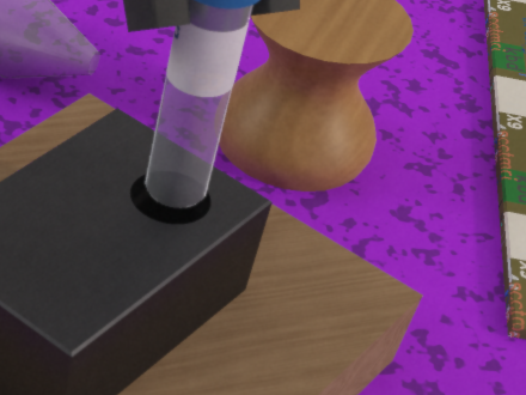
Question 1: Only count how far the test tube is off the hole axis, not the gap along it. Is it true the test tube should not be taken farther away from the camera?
Yes
